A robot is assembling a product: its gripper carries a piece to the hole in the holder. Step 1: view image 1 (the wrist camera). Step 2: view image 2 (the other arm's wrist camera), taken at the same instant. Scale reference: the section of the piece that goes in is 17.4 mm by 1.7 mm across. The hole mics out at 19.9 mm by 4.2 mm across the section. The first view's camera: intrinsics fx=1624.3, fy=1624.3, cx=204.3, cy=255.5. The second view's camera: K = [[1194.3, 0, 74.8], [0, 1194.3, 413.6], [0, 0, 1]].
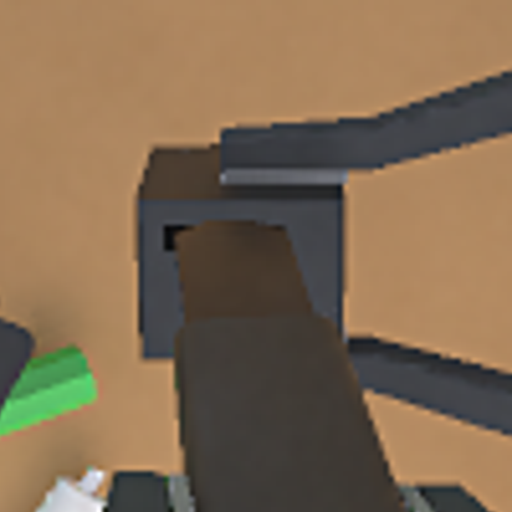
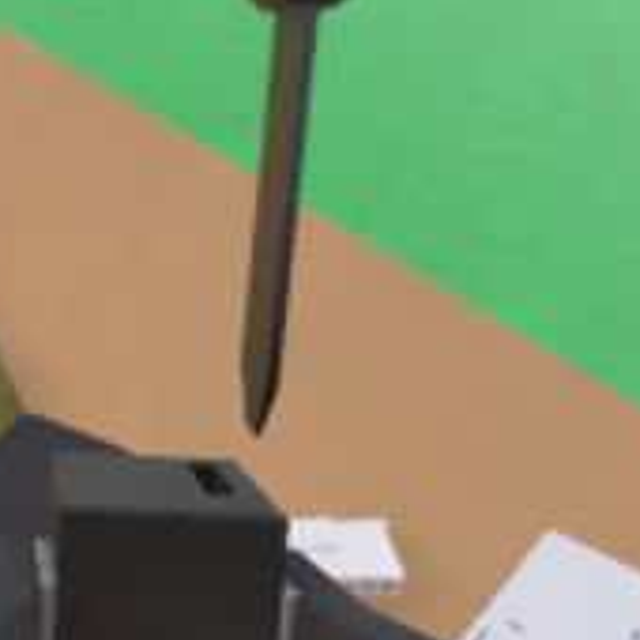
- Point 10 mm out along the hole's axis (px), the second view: [217, 407]
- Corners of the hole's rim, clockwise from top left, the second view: [186, 462], [215, 464], [240, 495], [208, 494]
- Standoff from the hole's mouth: 7.3 mm
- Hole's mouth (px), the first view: [223, 238]
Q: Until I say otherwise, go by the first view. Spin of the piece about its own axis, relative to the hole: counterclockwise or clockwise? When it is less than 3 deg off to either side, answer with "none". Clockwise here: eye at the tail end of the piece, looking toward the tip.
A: none
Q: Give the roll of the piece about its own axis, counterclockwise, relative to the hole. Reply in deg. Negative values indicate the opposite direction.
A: 0
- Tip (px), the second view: [252, 430]
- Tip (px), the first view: [227, 222]
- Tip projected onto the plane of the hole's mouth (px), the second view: [248, 481]
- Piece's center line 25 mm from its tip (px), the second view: [271, 248]
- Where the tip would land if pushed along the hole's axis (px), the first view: [229, 209]
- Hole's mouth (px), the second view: [211, 478]
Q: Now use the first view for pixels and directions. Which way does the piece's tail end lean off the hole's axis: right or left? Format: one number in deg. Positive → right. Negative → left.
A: 6
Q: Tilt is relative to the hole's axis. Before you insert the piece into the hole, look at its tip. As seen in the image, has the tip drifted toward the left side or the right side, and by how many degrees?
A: The left side, 6 degrees
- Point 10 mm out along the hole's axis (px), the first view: [221, 257]
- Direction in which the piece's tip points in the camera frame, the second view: [-0.06, 0.96, 0.26]
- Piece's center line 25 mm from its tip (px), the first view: [239, 273]
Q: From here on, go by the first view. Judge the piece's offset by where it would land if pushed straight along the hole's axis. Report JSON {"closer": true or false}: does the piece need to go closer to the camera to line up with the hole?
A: {"closer": false}
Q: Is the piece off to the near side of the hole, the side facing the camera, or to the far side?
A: near
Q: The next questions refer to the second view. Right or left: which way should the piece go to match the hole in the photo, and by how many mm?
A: Left, 5.0 mm
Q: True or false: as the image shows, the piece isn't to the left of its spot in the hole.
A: True
